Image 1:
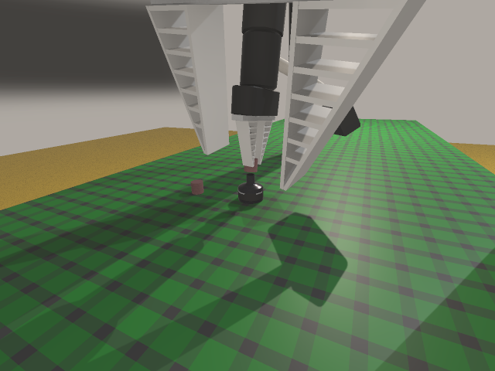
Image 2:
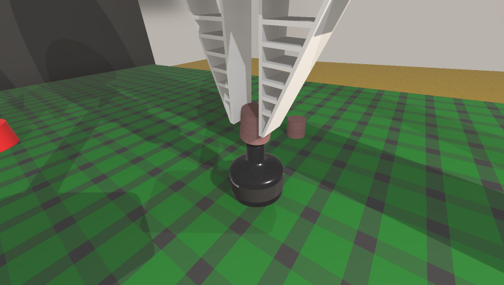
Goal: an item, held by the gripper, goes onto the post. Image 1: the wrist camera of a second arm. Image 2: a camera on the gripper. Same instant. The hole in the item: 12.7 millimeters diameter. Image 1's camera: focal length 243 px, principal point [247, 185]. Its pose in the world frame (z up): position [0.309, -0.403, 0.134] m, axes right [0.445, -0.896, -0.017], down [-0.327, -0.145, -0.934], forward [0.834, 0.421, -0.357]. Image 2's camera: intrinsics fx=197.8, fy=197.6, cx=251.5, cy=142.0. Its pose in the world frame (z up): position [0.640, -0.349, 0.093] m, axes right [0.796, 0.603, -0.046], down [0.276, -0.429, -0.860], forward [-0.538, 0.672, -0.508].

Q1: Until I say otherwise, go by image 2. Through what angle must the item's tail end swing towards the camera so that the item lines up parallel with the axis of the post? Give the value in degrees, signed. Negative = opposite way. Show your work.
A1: If it were straight, the item would be seen about 61° from end-on
It's seen about 56° from end-on
Its tail end leans 61 - 56 = 5° towards the camera, so its lower end points away from the camera
Answer: -5
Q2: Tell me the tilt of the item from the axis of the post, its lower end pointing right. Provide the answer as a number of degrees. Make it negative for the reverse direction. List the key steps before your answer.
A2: Lower end at [254, 136]
10 mm back along its center line: [256, 121]
If it were straight, that would be at [254, 120]
The difference has a component of 2.3 px right
At about 1.86 px/mm, that's 2.3 / 1.86 = 1.2 mm
Its tail end leans asin(1.2 / 10) = 7° that way, so its lower end points left
Answer: -7
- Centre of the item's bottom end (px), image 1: [250, 171]
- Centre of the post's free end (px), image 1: [250, 174]
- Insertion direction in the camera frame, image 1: [0.02, 0.93, 0.36]
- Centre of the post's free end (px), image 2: [255, 142]
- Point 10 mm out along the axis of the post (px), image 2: [254, 127]
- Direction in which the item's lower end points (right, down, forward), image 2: [-0.08, 0.80, 0.59]
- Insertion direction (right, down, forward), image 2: [0.05, 0.86, 0.51]
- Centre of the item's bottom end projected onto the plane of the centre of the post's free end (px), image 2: [255, 142]
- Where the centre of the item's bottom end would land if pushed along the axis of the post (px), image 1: [250, 174]
